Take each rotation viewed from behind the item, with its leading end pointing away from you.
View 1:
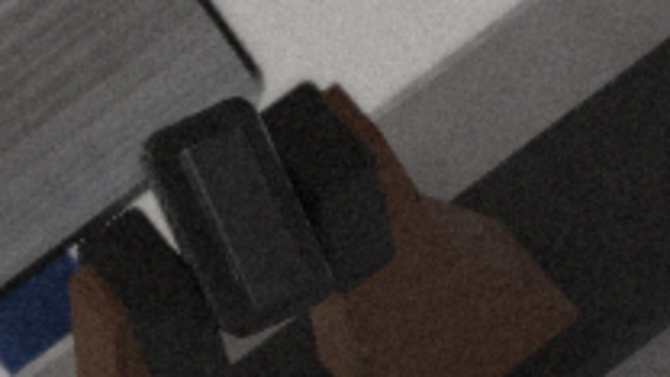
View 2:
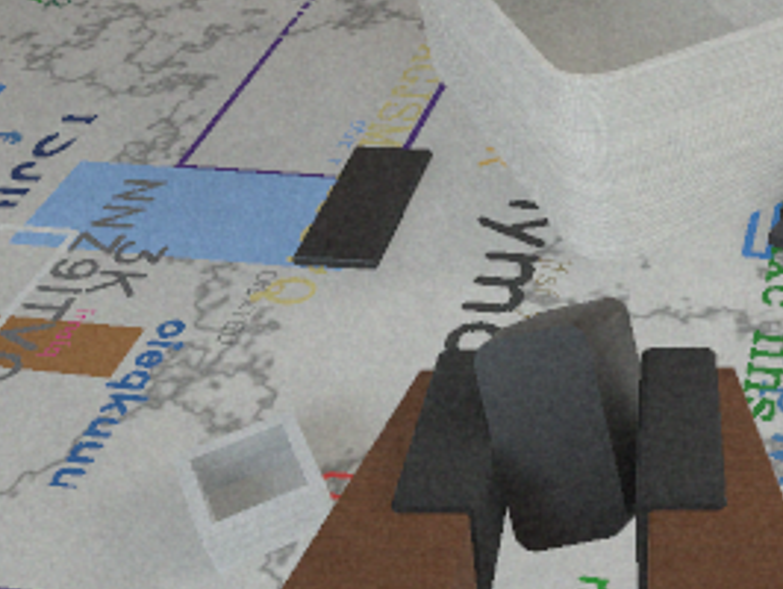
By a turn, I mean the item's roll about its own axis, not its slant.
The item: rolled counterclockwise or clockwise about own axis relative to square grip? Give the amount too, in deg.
12 deg counterclockwise
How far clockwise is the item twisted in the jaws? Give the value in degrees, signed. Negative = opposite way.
-12
